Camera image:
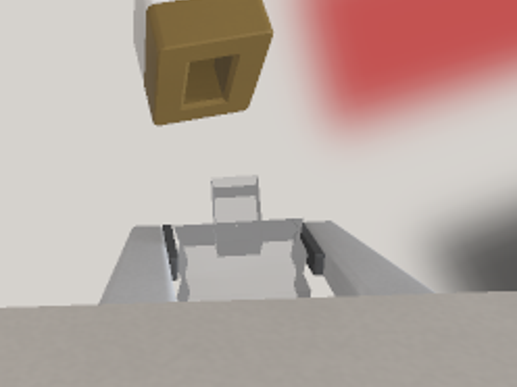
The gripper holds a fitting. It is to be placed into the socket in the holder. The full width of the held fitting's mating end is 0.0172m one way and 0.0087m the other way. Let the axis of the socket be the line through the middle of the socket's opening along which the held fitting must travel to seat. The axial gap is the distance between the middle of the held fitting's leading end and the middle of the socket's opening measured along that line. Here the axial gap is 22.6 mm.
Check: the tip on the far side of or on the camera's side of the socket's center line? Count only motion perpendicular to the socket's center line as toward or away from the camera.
far side
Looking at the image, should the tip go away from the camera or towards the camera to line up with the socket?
towards
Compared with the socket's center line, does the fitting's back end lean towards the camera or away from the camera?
away
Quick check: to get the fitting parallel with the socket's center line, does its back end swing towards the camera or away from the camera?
towards
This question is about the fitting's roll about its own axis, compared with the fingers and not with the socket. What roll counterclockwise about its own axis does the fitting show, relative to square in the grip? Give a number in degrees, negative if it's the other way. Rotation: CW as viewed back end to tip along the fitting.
9.7
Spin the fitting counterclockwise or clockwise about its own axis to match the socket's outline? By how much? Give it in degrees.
clockwise, 9.7°
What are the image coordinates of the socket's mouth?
x=208, y=83
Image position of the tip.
x=234, y=187
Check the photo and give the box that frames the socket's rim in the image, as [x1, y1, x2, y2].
[184, 57, 235, 108]
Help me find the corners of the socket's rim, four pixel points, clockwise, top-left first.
x=191, y=64, x=235, y=57, x=223, y=101, x=184, y=108
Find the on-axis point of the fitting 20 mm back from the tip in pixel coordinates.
x=241, y=289
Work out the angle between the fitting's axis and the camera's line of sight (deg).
75.6°
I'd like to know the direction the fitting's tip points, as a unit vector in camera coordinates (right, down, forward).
[-0.03, -0.96, 0.27]
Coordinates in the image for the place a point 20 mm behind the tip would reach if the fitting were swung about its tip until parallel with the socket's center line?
x=261, y=284
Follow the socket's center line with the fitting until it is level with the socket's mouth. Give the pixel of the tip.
x=207, y=90
